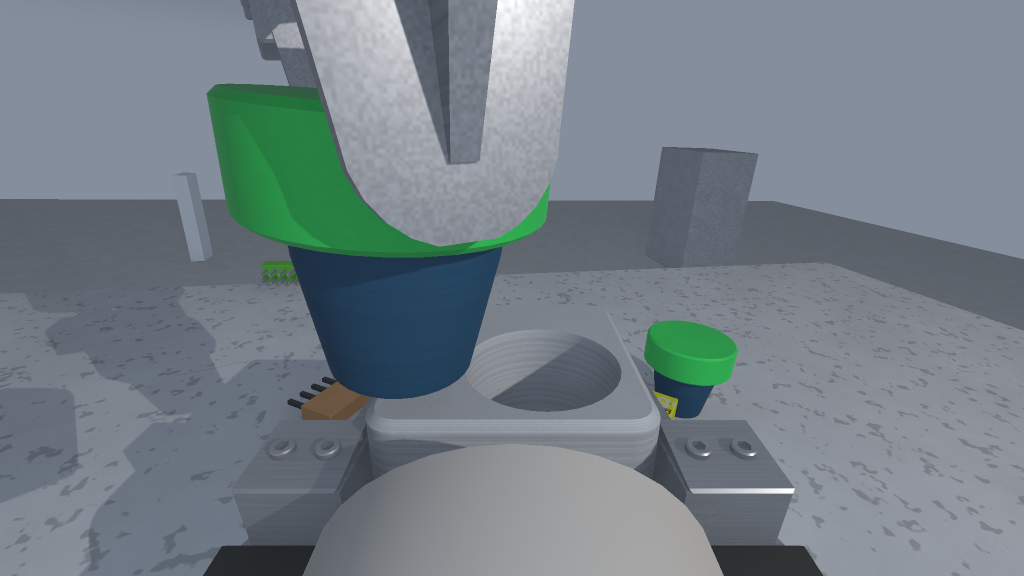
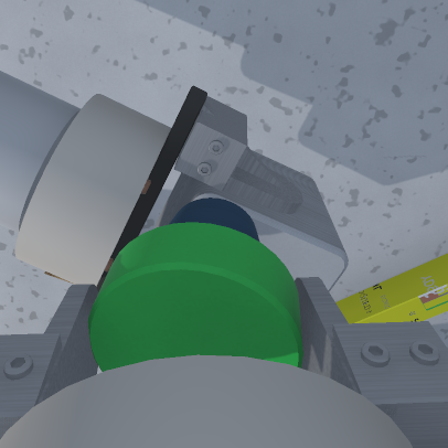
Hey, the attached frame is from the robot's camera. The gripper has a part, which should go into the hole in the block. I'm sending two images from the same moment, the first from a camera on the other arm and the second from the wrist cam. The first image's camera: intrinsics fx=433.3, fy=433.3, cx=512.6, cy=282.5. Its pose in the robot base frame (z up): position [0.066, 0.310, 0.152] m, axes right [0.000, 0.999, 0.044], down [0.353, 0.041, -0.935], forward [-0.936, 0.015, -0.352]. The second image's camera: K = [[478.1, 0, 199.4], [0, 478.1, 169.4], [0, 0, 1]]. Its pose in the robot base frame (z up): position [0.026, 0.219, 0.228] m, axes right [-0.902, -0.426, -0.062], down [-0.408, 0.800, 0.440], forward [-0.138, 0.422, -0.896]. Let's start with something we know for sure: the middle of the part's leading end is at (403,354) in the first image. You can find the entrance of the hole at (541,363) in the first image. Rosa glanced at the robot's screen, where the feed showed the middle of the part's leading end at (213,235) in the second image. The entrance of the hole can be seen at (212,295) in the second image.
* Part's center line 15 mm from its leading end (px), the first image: (401,280)
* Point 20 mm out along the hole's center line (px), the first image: (544,278)
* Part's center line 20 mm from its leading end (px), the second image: (205,279)
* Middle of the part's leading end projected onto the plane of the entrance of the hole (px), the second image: (213,219)
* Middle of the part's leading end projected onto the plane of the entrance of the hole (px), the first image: (407,397)
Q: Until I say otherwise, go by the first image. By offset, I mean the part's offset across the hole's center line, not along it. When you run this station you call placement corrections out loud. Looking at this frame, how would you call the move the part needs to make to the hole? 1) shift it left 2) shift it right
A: 2
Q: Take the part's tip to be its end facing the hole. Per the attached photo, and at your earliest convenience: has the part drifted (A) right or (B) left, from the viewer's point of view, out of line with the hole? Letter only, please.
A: B
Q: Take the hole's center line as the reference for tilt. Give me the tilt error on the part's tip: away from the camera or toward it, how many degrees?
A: Away from the camera, 4°
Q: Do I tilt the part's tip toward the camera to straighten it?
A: Yes.
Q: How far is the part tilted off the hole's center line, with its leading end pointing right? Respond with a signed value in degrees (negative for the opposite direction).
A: -5
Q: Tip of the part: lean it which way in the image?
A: Right
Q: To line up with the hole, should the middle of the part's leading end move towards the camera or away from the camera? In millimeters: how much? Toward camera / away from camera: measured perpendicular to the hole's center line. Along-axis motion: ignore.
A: 10.1 mm away
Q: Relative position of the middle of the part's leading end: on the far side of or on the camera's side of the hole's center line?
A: Camera's side
